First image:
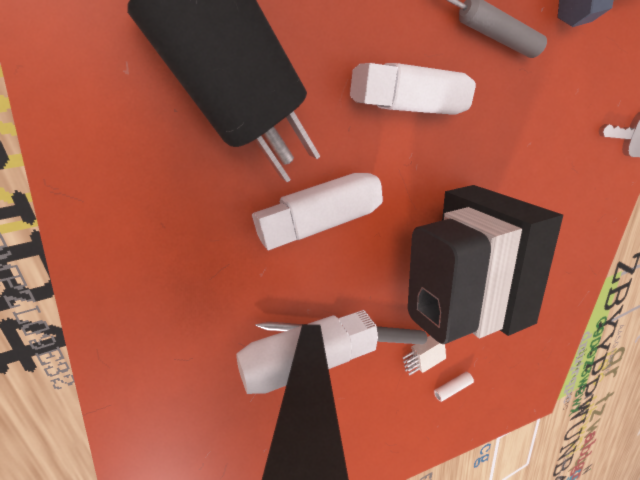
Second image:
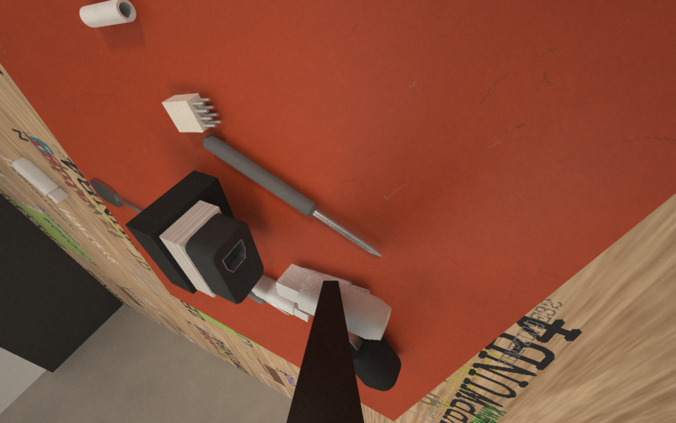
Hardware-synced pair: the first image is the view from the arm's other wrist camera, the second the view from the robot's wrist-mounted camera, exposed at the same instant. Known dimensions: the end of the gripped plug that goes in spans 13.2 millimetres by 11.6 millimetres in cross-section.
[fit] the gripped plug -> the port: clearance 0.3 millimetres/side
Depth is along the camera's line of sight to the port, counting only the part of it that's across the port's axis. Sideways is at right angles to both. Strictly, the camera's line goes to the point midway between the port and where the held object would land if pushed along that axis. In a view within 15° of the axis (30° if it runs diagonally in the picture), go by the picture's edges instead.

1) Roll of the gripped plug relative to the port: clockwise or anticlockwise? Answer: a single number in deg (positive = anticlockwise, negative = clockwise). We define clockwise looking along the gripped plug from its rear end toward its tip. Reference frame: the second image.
-11
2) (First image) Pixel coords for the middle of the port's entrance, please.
(428, 305)
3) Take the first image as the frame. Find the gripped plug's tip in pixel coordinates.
(368, 327)
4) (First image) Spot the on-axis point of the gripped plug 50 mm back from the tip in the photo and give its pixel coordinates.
(246, 371)
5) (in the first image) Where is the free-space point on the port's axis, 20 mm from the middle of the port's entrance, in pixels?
(389, 319)
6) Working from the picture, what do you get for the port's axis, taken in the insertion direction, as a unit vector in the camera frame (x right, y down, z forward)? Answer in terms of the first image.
[0.90, -0.22, 0.36]
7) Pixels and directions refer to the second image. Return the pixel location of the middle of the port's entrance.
(235, 257)
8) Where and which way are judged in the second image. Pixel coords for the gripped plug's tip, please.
(284, 280)
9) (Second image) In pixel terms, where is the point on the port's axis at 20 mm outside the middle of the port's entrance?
(267, 270)
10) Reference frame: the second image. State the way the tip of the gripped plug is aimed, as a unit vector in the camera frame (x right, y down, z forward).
[-0.90, -0.28, 0.34]
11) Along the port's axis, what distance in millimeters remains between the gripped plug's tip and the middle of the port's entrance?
31 mm
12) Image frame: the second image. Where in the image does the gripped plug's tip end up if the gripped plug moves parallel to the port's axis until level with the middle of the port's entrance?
(234, 259)
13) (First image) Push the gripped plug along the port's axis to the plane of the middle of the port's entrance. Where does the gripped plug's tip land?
(430, 305)
